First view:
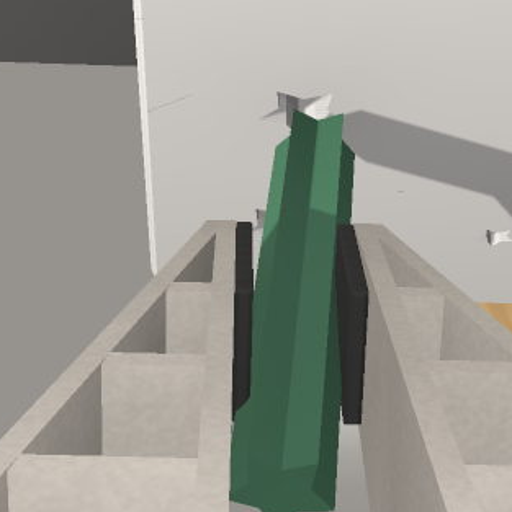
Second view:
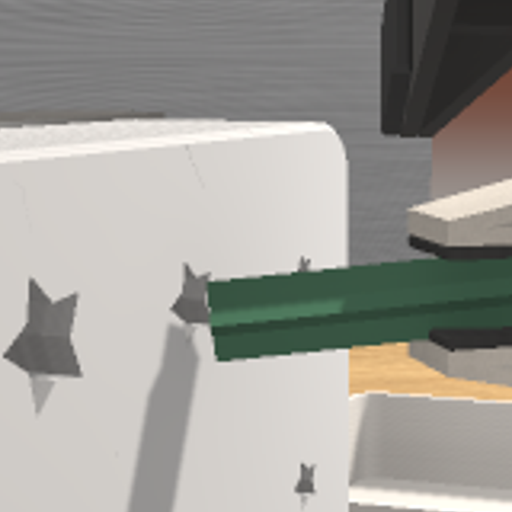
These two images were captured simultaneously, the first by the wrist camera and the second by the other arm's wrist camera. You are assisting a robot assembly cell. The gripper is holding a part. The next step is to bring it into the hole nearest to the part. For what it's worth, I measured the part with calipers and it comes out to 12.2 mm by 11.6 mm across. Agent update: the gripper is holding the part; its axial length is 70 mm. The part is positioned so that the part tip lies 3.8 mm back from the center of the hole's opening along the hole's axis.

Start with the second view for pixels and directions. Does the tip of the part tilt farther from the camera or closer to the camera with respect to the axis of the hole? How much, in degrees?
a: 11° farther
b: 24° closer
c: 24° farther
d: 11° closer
b
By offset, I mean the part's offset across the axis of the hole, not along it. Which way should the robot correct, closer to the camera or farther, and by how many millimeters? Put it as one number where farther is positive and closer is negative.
+0.9 mm
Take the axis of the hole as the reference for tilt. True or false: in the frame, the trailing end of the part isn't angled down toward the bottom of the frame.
True
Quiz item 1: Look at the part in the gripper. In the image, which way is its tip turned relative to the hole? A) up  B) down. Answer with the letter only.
B
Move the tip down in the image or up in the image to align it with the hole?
Up
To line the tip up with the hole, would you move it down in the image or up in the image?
Up
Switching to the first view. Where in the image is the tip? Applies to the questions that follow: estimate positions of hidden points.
x=316, y=139
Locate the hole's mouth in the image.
x=302, y=113
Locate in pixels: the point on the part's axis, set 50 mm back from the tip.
x=292, y=363
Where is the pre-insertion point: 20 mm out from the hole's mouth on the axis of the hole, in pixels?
x=302, y=228
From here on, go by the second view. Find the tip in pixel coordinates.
x=212, y=320
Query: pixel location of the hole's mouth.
x=193, y=303
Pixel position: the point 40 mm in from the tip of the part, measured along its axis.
x=476, y=292
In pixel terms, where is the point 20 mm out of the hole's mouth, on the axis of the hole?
x=312, y=310
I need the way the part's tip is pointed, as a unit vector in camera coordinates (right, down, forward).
[-0.99, 0.11, -0.01]
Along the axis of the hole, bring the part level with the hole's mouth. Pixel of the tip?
x=189, y=318
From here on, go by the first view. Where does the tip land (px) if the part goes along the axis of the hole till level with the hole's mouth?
x=315, y=118
